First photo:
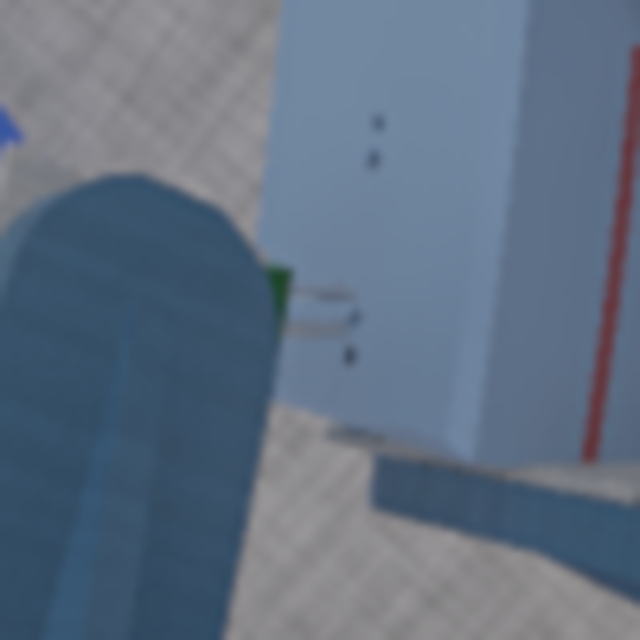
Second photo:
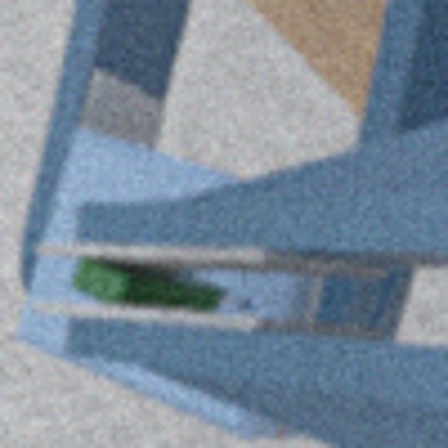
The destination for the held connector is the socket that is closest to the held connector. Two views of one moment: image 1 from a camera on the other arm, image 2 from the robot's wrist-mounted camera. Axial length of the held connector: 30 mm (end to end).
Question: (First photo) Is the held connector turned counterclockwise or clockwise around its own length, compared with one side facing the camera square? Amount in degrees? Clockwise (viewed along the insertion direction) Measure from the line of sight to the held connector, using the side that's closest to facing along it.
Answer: Unclear from this view: probably between 25° clockwise and 24° counterclockwise. I'd look again from closer, or from another side.
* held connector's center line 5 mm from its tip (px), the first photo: (289, 308)
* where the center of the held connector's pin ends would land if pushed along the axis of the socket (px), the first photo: (354, 312)

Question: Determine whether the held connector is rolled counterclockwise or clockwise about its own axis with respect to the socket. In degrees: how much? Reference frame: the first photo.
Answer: Unclear from this view: probably between 32° clockwise and 2° counterclockwise. A closer look or another angle would help.
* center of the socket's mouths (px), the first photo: (351, 337)
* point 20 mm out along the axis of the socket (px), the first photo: (105, 323)
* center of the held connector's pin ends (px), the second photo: (222, 295)
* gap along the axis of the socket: 0.06 cm
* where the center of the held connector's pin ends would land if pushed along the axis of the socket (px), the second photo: (224, 296)
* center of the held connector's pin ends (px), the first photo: (348, 312)

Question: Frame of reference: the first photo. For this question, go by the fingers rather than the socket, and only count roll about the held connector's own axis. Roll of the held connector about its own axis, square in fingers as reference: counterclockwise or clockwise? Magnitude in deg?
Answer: Unclear from this view: probably between 39° clockwise and 5° clockwise. I'd look again from closer, or from another side.
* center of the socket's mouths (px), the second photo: (236, 300)
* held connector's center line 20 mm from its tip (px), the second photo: (143, 287)

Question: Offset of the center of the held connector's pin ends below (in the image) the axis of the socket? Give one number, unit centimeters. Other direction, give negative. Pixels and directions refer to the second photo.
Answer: -0.03

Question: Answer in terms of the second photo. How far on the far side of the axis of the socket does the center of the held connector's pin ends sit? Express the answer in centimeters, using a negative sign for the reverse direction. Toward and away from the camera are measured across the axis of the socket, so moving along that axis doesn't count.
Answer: 0.17

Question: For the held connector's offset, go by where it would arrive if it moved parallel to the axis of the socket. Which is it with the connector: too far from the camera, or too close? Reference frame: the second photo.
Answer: Too far from the camera, 1.7 mm.
